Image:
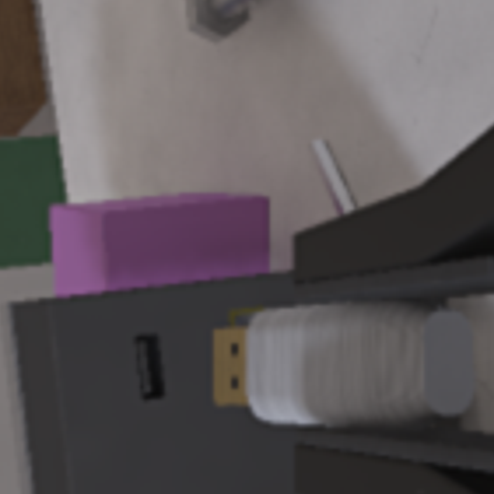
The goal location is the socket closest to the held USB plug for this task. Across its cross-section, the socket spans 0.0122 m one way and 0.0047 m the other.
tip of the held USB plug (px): [225, 366]
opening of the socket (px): [150, 366]
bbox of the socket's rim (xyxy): [134, 332, 165, 401]
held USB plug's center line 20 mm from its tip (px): [310, 364]
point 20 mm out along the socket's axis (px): [199, 367]
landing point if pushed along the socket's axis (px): [161, 366]
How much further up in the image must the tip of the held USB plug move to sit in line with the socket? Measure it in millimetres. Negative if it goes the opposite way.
0
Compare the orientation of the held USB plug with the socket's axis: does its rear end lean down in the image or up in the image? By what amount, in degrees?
1 degree up
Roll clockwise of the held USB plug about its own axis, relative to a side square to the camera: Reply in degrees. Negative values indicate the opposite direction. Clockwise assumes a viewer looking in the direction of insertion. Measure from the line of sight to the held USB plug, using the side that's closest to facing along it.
1
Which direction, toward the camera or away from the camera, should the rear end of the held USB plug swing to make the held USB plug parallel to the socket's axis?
toward
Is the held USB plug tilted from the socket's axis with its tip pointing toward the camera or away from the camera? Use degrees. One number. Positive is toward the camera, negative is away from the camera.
8
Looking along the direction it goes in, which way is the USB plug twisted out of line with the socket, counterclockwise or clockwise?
It's twisted 7° clockwise out of line.
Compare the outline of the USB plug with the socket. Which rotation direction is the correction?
Counterclockwise
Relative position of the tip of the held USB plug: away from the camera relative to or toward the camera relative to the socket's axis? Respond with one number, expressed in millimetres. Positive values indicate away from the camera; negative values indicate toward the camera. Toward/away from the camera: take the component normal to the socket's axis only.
2
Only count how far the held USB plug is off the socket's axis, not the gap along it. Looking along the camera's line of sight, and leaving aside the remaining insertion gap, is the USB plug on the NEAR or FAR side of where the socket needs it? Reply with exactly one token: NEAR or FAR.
FAR
